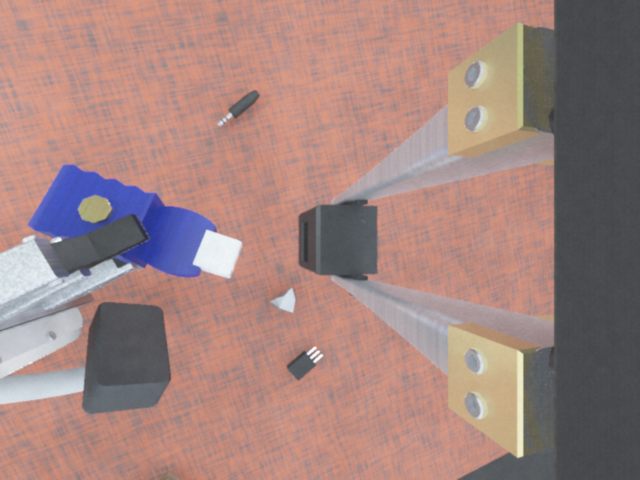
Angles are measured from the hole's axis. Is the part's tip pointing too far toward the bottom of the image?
Yes

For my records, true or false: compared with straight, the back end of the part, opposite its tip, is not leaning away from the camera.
False

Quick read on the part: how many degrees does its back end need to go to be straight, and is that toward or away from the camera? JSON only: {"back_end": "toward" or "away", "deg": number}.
{"back_end": "toward", "deg": 4}

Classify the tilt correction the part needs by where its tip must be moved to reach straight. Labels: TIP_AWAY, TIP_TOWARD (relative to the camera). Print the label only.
TIP_AWAY

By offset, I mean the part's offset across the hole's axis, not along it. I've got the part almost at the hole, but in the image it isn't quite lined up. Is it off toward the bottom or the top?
bottom

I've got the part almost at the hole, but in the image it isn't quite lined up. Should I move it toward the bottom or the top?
top

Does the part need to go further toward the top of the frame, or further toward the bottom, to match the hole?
Further toward the top
